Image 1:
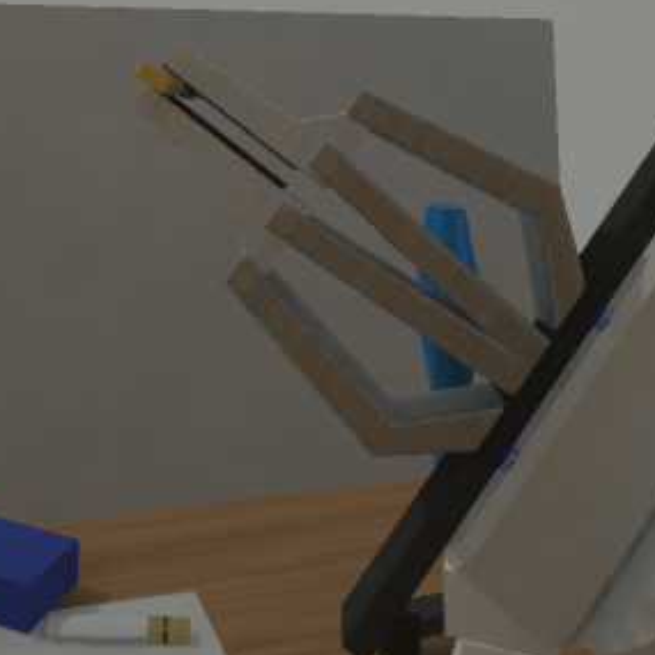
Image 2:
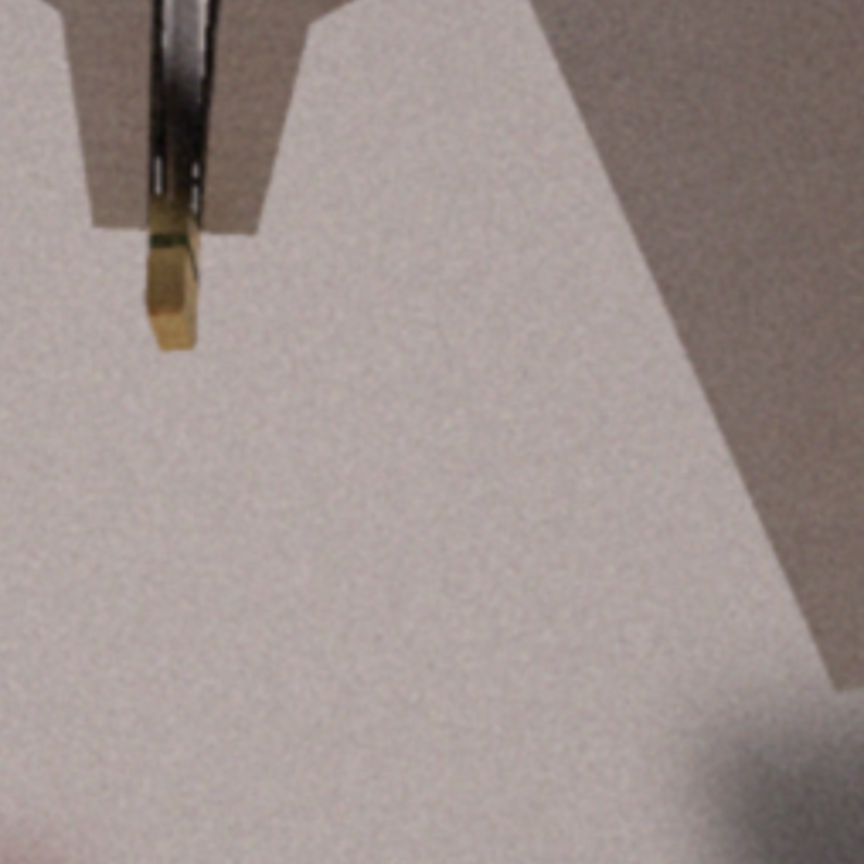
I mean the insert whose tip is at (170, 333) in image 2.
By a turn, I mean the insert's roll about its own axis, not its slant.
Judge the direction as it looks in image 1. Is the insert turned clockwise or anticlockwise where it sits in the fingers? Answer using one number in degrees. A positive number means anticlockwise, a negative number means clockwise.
11
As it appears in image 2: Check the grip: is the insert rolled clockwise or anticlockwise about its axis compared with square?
anticlockwise
